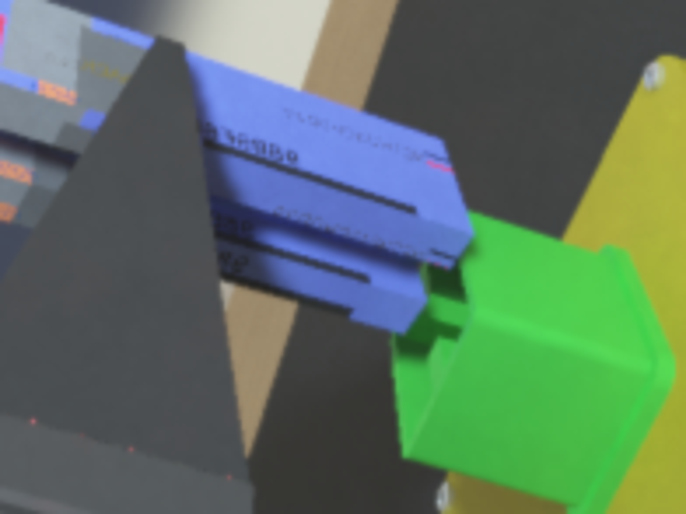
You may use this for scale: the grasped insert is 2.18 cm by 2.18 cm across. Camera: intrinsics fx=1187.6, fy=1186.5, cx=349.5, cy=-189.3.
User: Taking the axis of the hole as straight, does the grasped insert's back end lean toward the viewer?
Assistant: Yes

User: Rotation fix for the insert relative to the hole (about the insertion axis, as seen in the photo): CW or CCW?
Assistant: CCW

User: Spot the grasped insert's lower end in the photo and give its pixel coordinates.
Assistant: (423, 233)

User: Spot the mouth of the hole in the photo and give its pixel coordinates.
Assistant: (429, 325)

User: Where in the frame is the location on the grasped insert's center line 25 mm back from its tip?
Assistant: (289, 191)

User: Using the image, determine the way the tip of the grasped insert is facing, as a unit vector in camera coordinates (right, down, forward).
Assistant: [0.86, 0.39, 0.33]

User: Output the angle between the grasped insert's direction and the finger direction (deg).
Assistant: 80

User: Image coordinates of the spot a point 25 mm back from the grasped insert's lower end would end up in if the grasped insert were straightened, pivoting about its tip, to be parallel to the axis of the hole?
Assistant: (280, 187)

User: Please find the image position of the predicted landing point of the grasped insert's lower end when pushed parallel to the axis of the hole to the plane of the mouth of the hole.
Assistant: (450, 242)
